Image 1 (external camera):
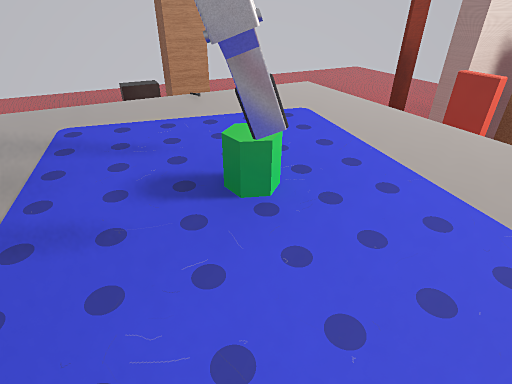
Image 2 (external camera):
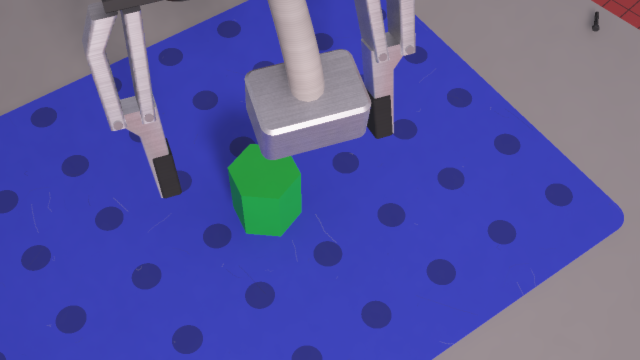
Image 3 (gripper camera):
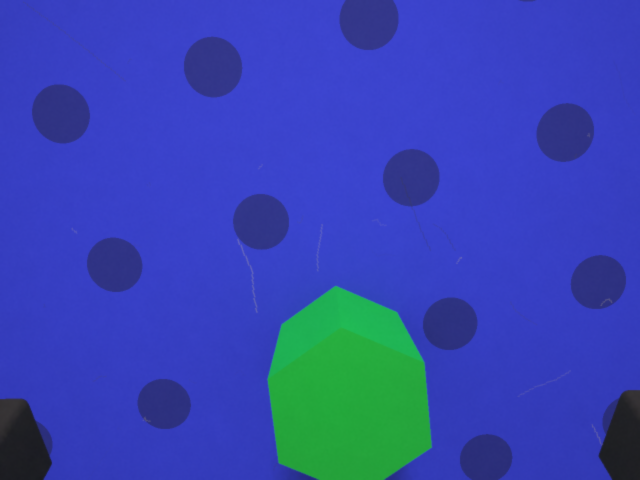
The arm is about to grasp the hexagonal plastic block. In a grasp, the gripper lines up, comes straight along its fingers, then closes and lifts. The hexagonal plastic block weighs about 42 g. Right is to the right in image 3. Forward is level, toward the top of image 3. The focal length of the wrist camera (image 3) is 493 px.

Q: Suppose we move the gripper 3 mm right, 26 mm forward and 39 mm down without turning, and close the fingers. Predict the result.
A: It slips out as the fingers close.

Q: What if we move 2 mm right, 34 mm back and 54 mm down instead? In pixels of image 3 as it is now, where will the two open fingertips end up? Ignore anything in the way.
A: (154, 443) and (504, 438)

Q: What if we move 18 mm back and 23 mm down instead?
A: (101, 451) and (546, 445)

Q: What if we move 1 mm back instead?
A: (42, 438) and (607, 430)
